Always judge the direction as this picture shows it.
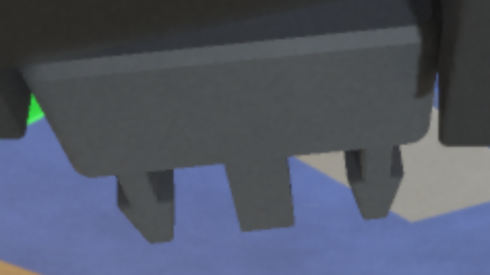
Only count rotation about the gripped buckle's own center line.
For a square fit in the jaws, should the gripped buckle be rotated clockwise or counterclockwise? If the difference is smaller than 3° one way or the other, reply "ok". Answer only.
clockwise
